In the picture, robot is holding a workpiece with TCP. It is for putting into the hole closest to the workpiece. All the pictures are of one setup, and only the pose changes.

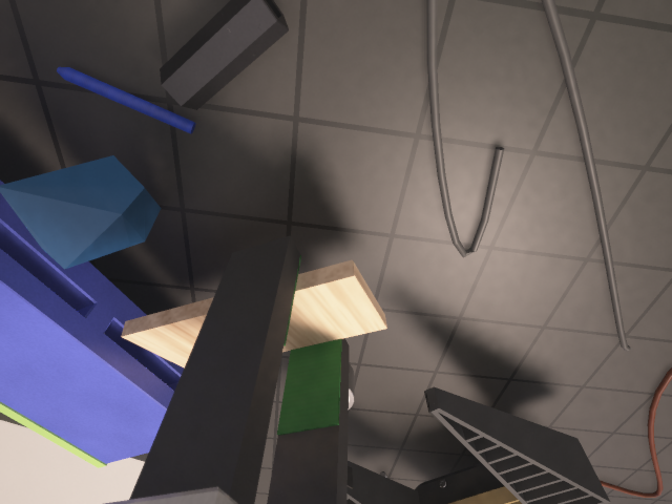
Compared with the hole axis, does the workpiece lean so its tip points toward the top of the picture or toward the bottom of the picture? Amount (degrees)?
up, 5°

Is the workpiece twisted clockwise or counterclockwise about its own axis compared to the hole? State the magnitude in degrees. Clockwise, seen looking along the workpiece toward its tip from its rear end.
counterclockwise, 17°

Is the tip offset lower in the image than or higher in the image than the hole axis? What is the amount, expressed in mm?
higher, 1.7 mm
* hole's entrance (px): [148, 358]

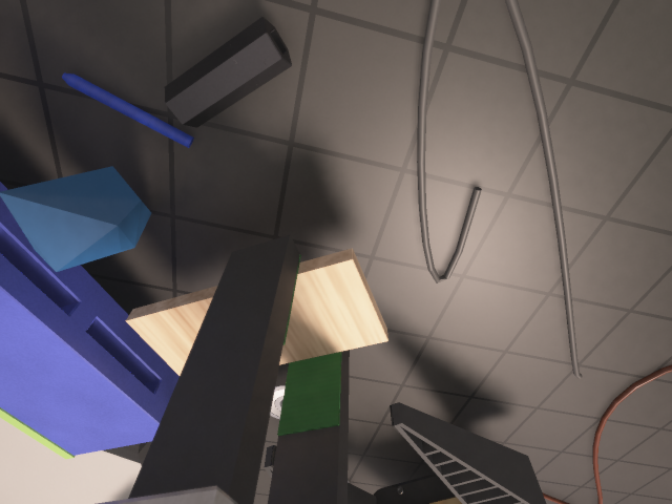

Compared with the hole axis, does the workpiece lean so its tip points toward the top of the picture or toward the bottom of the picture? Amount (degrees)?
0°

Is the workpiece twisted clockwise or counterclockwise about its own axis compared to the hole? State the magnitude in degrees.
0°

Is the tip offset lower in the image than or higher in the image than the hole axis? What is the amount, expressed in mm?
0.0 mm
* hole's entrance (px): [127, 357]

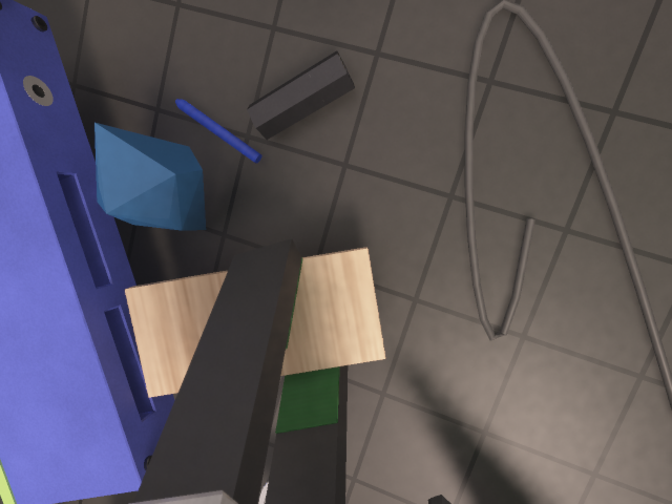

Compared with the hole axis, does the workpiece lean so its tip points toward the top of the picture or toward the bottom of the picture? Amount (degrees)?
up, 4°

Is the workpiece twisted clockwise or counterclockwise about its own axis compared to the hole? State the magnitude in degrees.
counterclockwise, 1°

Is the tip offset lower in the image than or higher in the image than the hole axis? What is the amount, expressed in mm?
higher, 6.4 mm
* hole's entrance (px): [130, 362]

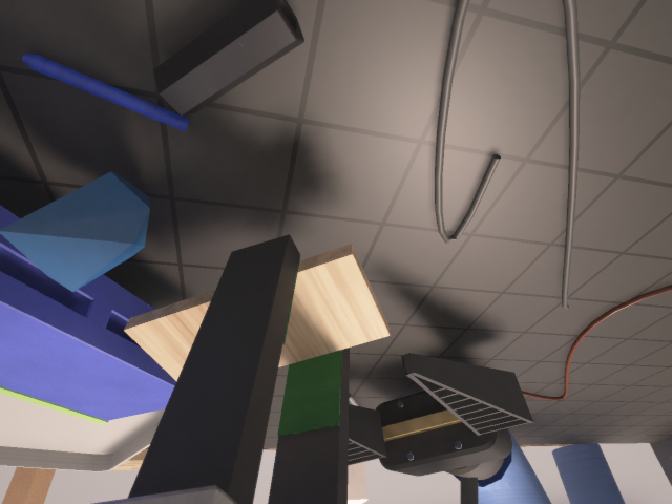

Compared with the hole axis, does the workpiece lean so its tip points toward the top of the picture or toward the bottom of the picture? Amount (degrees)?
down, 3°

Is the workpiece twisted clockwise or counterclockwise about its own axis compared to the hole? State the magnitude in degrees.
clockwise, 15°

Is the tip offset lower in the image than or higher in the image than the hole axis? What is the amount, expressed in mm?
lower, 7.1 mm
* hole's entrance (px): [148, 341]

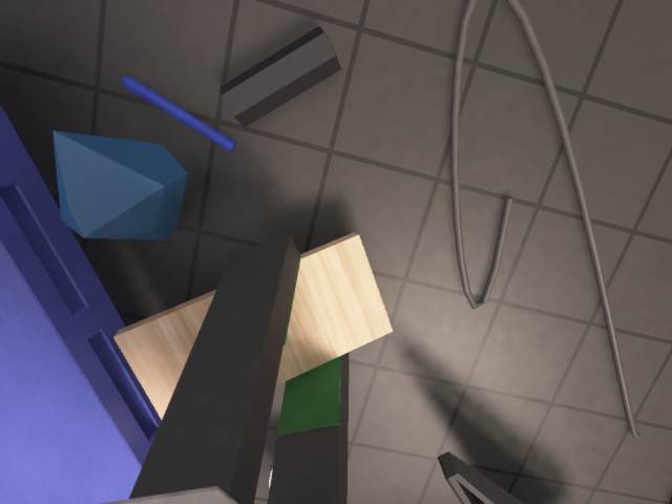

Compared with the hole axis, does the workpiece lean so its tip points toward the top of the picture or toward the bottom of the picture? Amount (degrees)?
down, 6°

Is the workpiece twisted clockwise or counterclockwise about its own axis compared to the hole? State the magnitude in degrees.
0°

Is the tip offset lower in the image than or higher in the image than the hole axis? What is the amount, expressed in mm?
lower, 0.9 mm
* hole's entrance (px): [126, 386]

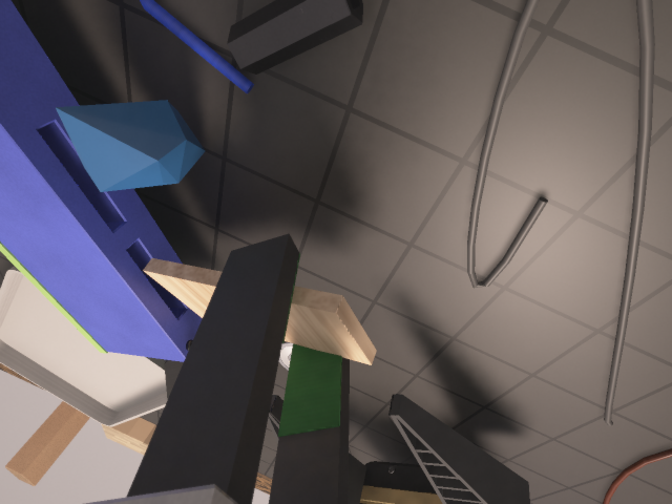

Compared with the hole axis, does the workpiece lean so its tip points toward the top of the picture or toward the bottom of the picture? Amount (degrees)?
up, 8°

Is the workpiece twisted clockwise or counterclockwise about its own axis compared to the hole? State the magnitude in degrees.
counterclockwise, 14°

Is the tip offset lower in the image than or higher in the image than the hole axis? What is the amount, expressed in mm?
lower, 3.3 mm
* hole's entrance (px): [159, 281]

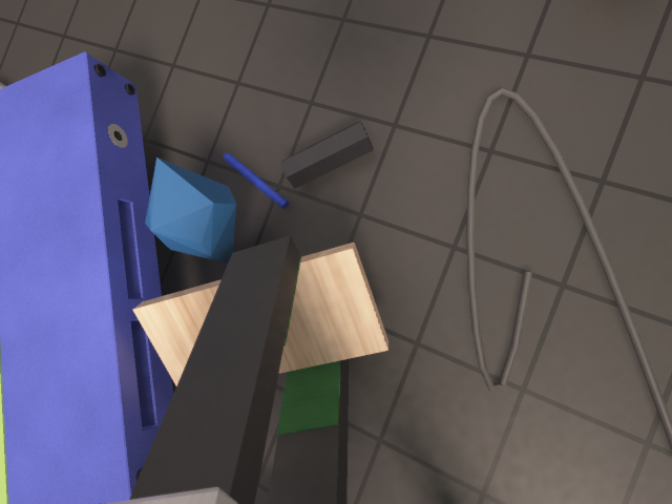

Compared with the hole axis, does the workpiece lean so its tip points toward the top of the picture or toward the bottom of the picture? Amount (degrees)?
down, 2°

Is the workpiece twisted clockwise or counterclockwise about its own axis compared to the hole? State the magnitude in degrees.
counterclockwise, 28°

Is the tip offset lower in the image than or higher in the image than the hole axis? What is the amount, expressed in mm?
higher, 7.4 mm
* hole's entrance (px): [144, 372]
